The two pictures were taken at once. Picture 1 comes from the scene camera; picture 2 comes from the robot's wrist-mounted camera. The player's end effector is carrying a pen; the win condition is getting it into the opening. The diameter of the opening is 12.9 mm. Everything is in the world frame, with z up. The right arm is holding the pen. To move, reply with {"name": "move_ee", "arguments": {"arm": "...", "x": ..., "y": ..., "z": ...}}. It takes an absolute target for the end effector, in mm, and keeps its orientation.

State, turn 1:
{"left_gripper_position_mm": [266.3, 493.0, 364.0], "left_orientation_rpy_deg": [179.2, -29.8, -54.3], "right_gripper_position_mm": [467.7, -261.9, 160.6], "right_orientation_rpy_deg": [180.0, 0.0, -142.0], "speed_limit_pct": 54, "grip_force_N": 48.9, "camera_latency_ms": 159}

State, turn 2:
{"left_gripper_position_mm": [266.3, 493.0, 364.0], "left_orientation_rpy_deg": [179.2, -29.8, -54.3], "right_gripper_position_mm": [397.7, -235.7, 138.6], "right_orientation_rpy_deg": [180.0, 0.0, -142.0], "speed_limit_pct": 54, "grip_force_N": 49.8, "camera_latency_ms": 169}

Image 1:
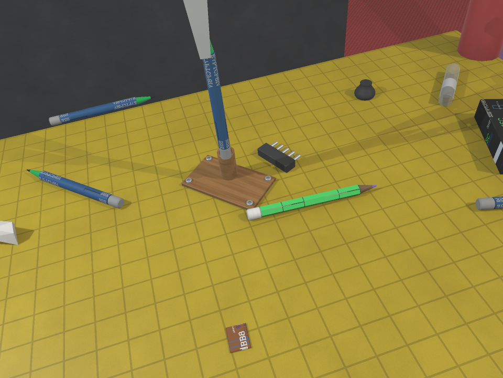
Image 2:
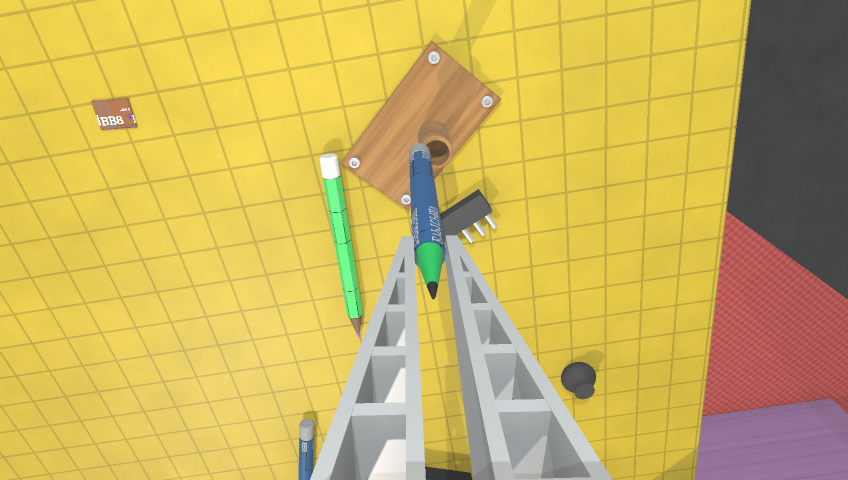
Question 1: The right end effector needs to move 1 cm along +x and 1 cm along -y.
{"name": "move_ee", "arguments": {"arm": "right", "x": 407.7, "y": -245.7, "z": 138.6}}
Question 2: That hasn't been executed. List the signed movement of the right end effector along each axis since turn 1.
[-70.0, 26.2, -22.0]
